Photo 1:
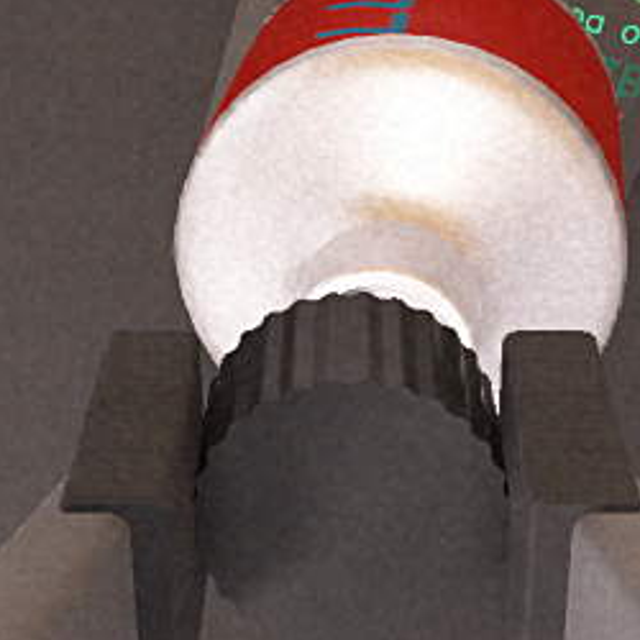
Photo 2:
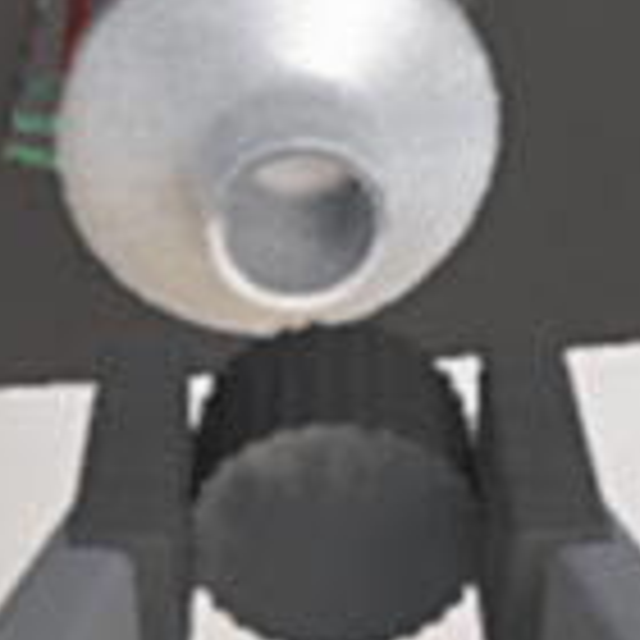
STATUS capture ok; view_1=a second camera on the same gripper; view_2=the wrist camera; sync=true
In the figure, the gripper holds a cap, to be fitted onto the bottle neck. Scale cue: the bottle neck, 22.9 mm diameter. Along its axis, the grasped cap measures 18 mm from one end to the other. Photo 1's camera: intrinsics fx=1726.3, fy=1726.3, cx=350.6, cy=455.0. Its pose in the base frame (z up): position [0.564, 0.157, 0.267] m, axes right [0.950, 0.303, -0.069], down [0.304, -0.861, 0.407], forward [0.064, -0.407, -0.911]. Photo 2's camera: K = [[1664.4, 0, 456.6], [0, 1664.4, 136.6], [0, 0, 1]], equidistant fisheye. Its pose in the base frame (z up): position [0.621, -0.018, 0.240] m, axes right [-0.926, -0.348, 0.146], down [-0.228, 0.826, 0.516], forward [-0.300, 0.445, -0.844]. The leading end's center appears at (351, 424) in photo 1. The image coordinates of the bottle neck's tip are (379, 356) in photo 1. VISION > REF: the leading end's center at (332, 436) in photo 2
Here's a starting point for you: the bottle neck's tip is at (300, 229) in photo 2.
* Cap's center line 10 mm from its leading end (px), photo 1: (351, 475)
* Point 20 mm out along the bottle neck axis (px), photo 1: (362, 442)
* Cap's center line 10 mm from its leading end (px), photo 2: (334, 494)
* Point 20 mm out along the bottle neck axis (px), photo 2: (319, 312)
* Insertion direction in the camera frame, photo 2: [-0.19, -0.40, 0.89]
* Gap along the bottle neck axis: 31.2 mm
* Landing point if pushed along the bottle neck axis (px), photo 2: (300, 293)
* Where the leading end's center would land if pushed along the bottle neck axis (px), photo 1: (380, 289)

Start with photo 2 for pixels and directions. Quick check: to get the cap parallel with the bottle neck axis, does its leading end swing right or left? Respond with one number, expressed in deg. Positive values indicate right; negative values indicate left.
-6

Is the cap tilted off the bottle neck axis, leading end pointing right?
Yes

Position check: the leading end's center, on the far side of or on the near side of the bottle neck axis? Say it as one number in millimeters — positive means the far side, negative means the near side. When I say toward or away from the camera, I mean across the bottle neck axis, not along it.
+8.6

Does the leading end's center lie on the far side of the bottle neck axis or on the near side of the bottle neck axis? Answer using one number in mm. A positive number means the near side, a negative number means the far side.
-8.6
